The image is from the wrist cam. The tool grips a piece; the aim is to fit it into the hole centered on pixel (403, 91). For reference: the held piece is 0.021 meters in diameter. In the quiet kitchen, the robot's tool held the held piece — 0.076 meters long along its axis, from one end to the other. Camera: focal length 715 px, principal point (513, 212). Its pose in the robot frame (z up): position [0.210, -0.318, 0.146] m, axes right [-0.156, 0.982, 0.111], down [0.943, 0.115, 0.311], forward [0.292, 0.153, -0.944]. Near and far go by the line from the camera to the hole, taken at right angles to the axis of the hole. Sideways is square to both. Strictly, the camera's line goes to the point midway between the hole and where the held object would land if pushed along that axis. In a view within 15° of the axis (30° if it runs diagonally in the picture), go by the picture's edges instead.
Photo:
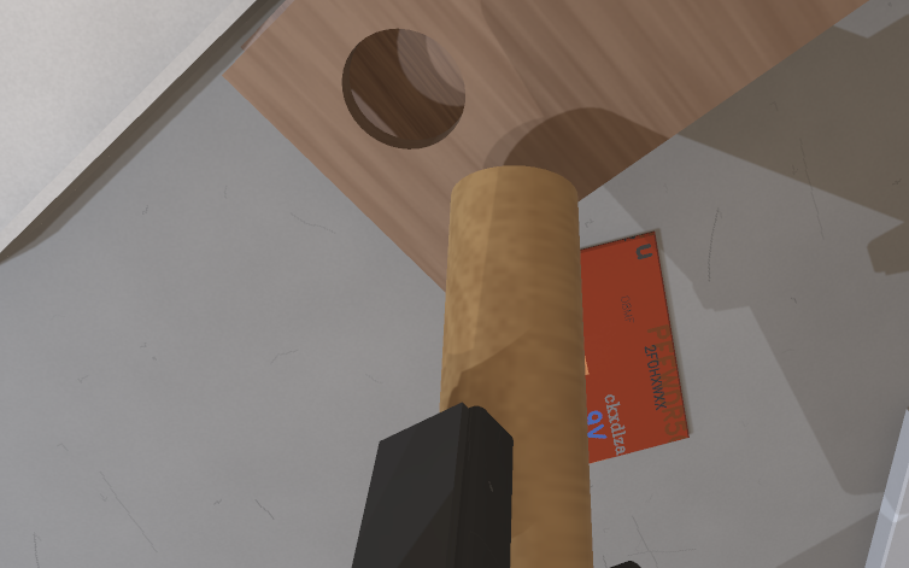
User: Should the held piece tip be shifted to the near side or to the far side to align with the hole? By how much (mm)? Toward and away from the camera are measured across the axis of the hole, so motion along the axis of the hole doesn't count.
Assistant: near side, 5.7 mm

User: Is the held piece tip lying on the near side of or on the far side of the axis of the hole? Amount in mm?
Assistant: far side, 5.7 mm

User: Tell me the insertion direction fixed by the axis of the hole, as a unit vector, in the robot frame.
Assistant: [-0.21, 0.18, -0.96]

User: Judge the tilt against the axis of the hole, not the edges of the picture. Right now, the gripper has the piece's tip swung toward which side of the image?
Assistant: Left

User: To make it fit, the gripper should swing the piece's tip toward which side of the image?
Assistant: Right

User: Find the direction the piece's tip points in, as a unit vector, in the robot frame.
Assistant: [-0.70, -0.02, -0.72]

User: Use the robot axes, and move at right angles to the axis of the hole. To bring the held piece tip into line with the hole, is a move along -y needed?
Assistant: yes

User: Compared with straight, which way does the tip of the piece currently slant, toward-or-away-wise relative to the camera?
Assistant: Toward the camera
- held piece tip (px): (514, 199)
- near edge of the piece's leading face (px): (544, 169)
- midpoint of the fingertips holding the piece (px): (529, 521)
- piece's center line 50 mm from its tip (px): (512, 527)
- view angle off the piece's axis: 61°
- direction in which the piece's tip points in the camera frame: [0.01, -0.88, 0.47]
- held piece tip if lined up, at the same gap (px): (389, 111)
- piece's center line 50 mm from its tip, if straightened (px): (467, 418)
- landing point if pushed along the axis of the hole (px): (519, 174)
